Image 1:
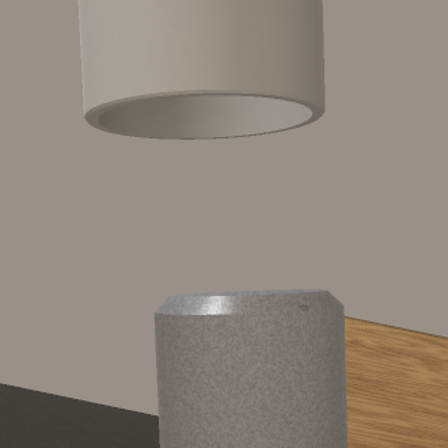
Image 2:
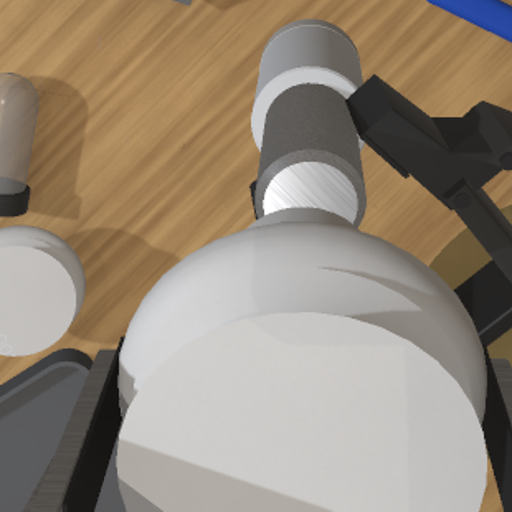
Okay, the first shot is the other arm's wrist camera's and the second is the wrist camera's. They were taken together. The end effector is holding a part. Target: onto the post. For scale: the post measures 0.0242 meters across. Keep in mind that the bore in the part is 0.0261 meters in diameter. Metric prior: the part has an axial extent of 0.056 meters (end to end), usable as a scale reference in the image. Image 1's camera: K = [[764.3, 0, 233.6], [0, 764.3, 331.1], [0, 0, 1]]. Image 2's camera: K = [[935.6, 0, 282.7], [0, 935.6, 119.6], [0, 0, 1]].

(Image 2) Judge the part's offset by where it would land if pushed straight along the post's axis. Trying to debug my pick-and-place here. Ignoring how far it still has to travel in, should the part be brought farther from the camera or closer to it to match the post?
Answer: Closer
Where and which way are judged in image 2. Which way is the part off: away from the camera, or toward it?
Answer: away
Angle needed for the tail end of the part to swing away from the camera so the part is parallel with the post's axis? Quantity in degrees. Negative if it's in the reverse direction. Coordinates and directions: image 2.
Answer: 0
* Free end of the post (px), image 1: [248, 292]
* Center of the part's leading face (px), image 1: [205, 119]
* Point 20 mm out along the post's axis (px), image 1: [242, 133]
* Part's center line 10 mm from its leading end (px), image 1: [202, 35]
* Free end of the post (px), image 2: [310, 205]
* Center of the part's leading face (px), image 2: [302, 274]
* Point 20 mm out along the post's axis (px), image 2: [310, 248]
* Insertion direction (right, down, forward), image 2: [0.03, -0.33, 0.94]
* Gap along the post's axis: 21.4 mm
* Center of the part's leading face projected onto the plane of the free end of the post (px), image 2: [303, 226]
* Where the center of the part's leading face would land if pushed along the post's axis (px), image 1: [212, 294]
